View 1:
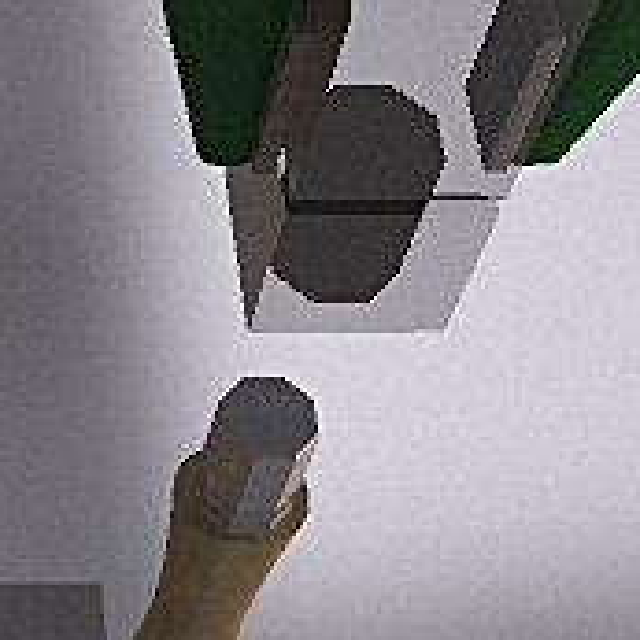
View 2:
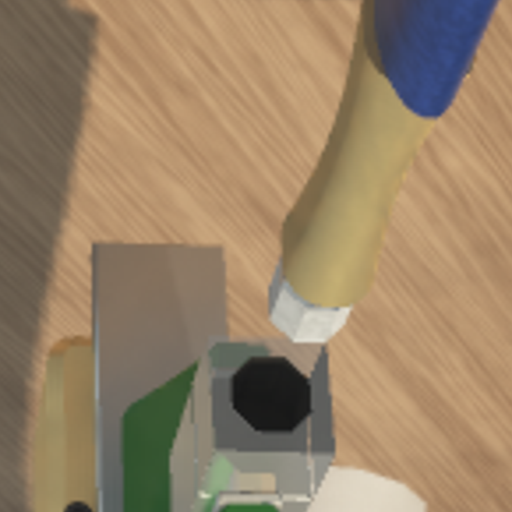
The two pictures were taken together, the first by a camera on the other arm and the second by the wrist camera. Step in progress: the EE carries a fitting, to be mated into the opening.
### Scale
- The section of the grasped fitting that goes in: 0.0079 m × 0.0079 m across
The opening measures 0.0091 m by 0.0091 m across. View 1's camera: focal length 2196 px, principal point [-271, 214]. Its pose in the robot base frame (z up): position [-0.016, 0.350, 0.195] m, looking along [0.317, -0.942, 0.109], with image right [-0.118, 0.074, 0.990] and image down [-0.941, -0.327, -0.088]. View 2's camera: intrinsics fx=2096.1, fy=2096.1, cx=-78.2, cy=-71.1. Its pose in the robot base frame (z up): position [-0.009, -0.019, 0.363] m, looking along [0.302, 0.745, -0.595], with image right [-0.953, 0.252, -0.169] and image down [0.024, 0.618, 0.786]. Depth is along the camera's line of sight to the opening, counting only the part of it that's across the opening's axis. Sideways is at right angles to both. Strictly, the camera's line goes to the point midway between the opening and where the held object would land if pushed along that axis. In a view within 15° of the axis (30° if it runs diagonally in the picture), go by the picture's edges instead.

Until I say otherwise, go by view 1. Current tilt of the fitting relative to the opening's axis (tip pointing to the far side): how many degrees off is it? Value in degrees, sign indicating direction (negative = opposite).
0.0
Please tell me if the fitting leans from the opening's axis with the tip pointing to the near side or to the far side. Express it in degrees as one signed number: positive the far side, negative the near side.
0.0
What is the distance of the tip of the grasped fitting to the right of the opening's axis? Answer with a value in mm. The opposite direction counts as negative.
0.0
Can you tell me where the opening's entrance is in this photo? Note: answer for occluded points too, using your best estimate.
[331, 250]
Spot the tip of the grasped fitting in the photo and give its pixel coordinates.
[270, 416]
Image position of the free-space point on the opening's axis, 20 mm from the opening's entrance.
[279, 389]
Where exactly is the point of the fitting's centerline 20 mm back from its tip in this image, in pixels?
[229, 526]
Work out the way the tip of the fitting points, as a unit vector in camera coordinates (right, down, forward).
[-0.02, -0.57, -0.82]
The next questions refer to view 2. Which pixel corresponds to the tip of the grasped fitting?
[305, 308]
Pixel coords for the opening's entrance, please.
[271, 393]
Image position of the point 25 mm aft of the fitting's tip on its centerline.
[348, 202]
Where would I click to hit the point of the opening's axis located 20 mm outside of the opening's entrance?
[298, 324]
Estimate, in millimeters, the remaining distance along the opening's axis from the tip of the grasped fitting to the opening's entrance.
24.4 mm
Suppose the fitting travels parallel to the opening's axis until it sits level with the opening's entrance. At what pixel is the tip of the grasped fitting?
[271, 393]
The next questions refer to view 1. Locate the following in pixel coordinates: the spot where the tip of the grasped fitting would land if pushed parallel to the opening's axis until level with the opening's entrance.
[331, 250]
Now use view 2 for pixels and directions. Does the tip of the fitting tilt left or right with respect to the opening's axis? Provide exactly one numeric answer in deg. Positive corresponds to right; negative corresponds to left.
0.0
